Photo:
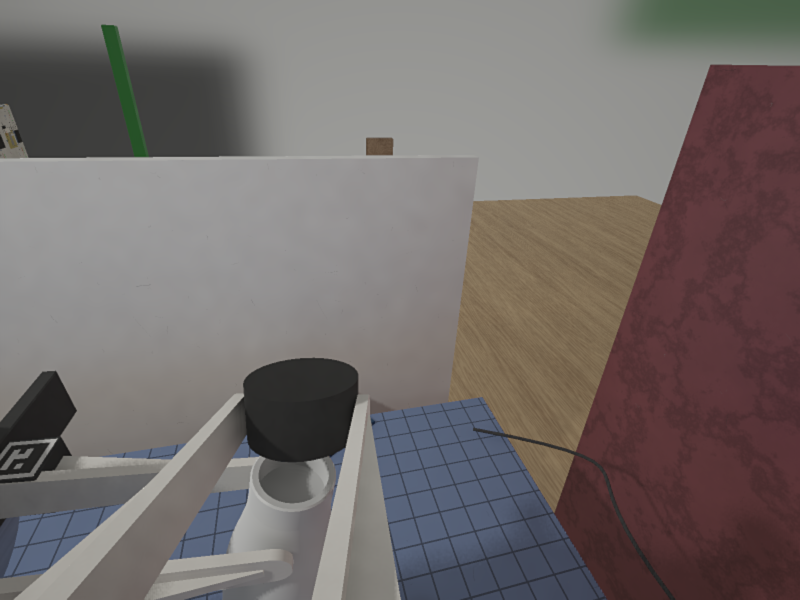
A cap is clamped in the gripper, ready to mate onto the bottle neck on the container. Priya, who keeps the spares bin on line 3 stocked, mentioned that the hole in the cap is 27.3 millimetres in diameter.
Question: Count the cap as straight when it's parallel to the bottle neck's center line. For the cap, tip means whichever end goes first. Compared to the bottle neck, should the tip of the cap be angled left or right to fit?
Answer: Left.
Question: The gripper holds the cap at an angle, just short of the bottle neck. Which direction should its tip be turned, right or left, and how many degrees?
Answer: Left, 10 degrees
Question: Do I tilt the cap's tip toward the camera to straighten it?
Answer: No.
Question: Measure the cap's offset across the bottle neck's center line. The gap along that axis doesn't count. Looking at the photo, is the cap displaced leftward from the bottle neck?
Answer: No
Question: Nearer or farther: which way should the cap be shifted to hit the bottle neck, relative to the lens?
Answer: Nearer
